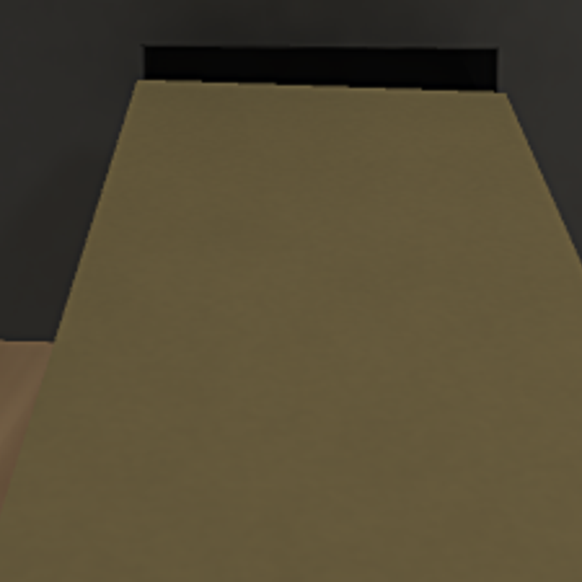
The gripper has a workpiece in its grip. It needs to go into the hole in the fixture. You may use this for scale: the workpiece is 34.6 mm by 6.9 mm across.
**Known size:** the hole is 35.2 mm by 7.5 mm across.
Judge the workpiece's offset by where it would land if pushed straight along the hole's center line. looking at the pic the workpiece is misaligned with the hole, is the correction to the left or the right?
to the right

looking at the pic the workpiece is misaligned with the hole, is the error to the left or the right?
to the left

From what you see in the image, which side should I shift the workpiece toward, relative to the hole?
The right

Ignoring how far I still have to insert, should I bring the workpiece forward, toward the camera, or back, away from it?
I should bring it forward.

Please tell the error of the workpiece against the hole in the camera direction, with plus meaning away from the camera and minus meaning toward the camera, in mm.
+0.7 mm

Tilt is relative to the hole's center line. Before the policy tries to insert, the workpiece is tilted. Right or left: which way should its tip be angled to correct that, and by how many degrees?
Left, 3 degrees
